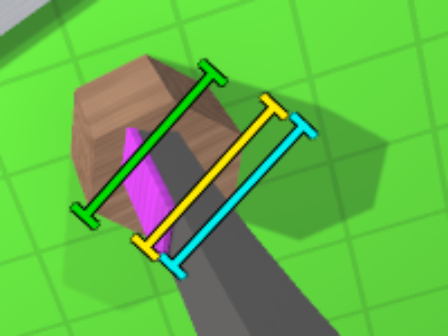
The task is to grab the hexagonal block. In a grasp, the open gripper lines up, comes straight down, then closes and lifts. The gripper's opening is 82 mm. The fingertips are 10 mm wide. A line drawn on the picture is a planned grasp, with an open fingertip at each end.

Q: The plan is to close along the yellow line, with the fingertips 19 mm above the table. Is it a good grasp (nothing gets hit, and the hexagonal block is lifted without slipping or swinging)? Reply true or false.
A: false
